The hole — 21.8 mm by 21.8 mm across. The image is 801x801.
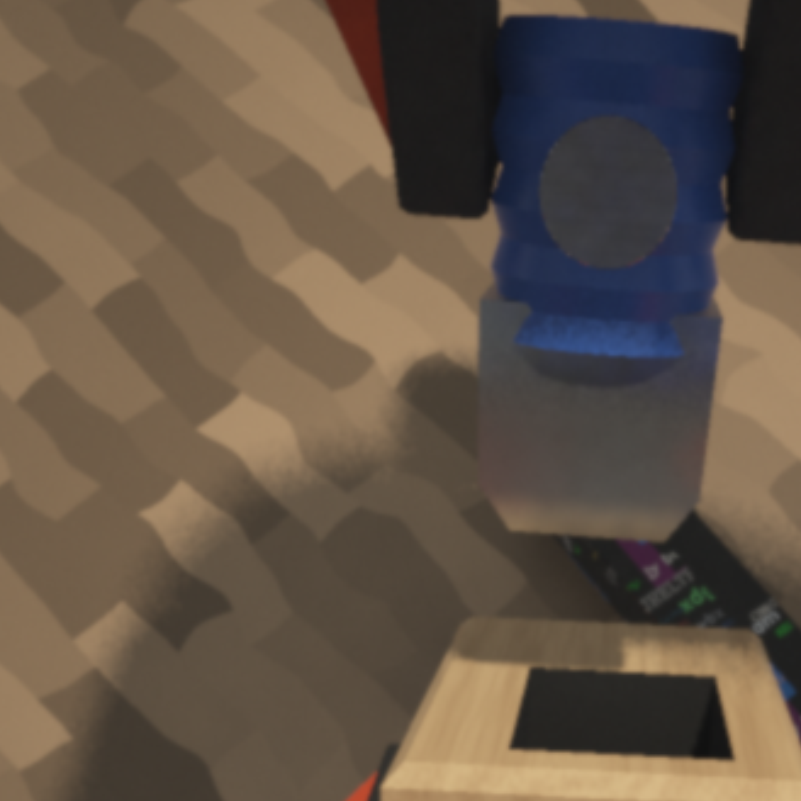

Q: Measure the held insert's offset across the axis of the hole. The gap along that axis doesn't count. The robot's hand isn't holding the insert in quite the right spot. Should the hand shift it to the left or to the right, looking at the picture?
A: It should shift it to the right.
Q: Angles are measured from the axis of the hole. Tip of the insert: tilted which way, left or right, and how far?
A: 2° to the left
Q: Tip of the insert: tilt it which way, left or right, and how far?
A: 2° to the right
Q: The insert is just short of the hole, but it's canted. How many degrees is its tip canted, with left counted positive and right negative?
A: +2°
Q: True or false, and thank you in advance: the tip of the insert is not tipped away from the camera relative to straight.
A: False
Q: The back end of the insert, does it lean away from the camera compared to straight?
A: No
